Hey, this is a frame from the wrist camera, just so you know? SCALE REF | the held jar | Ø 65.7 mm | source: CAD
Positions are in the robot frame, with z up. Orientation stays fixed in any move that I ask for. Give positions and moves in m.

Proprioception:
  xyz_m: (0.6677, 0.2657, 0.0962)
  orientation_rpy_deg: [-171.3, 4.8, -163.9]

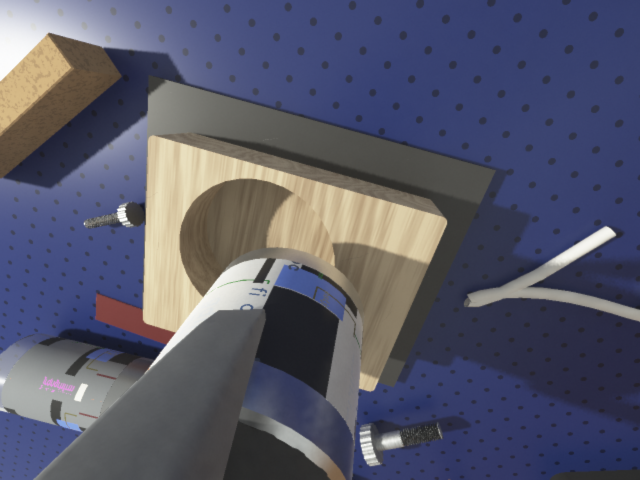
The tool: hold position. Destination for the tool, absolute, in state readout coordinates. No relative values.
(0.6677, 0.2657, 0.0962)
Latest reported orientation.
[-171.3, 4.8, -163.9]
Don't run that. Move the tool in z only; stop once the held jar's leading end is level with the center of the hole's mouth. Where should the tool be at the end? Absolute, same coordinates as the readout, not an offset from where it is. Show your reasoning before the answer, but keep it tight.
Now at (0.6677, 0.2657, 0.0962)
Move by (0.0000, 0.0000, -0.0125)
x: 0.6677 + 0.0000 = 0.6677
y: 0.2657 + 0.0000 = 0.2657
z: 0.0962 - 0.0125 = 0.0837
Answer: (0.6677, 0.2657, 0.0837)
